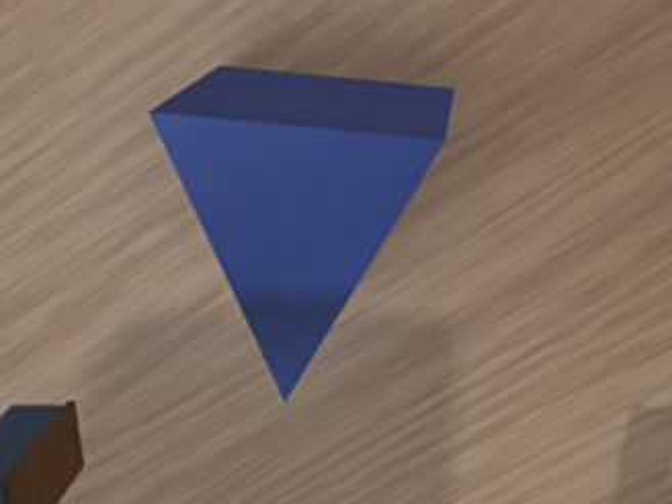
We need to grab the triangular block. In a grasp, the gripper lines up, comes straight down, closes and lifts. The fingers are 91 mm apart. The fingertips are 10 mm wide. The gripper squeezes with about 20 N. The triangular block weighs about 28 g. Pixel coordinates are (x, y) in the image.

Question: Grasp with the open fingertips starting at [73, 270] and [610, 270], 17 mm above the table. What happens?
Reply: It's held firmly, and lifts cleanly.
